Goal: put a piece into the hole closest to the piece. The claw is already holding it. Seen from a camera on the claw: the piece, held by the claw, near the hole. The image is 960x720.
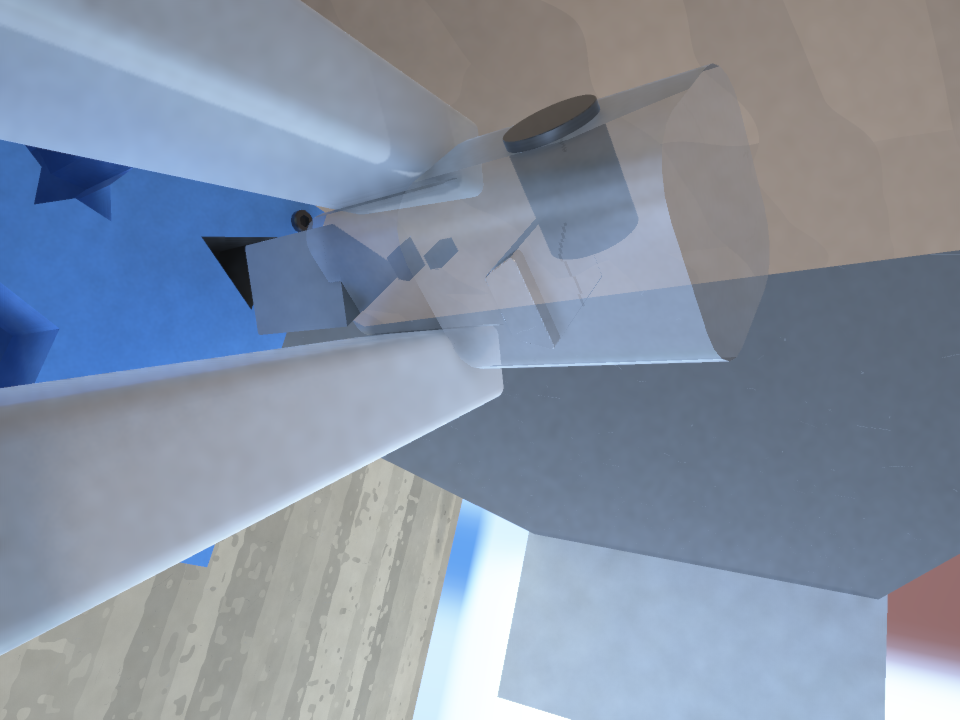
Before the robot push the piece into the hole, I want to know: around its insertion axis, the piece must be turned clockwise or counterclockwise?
Counterclockwise

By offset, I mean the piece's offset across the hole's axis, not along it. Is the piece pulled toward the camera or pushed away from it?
pulled

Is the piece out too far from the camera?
No

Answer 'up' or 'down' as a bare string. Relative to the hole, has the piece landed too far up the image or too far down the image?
down
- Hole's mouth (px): [244, 261]
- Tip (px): [272, 289]
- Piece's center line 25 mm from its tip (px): [359, 274]
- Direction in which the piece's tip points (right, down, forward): [-0.78, 0.04, 0.63]
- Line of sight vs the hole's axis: 33°
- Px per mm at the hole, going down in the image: 5.1
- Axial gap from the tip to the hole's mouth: 11 mm
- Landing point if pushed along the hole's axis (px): [242, 294]
